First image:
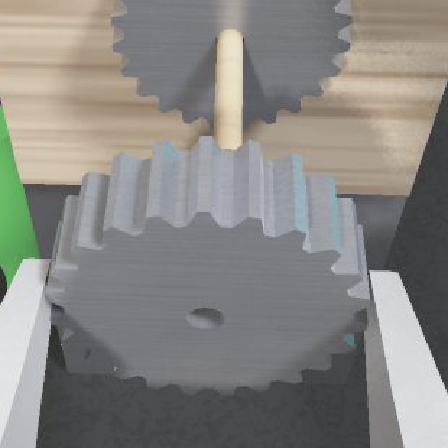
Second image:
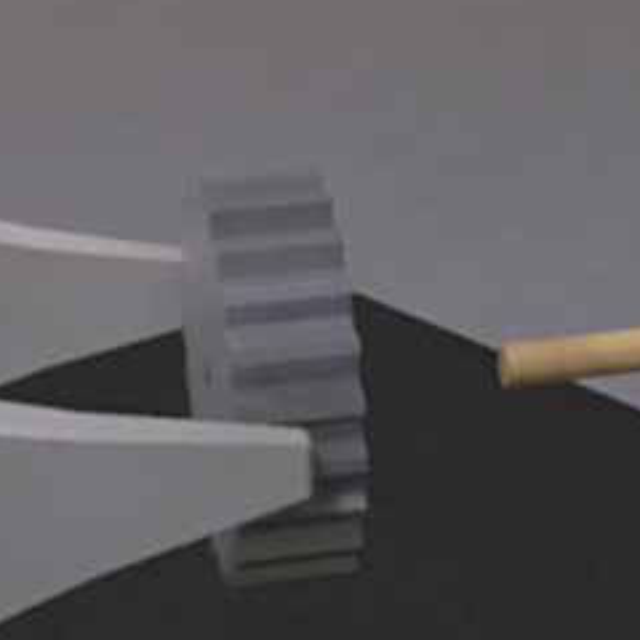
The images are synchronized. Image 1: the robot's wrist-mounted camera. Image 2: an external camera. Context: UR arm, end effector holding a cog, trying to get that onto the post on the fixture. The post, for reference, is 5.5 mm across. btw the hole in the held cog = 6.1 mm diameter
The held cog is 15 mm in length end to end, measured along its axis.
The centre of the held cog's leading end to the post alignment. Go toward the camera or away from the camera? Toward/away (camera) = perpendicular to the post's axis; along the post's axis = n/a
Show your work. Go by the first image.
The first image: leading end at (208, 246), post at (227, 159)
The second image: leading end at (327, 368), post at (503, 365)
Let g be the gap along the axis, d the offset away from the first image's camera, and s the offset to the right in the first image
s ≈ -2.9 mm
In the first image it looks 14.9 mm out along the axis: 0.71 g + 0.71 d + 0.01 s = 14.9
In the second image it looks -2.1 mm across the axis (down is positive): 0.91 d + 0.41 s = -2.1
Solving: g = 22.0 mm, d = -1.0 mm
Answer: Away
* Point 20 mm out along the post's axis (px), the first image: (225, 241)
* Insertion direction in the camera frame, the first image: [0.06, -0.80, 0.60]
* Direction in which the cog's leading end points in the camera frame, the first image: [0.06, -0.80, 0.60]
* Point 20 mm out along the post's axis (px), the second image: (348, 383)
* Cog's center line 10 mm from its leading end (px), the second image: (247, 377)
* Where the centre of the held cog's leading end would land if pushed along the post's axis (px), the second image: (497, 350)
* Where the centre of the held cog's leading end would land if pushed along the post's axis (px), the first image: (212, 155)
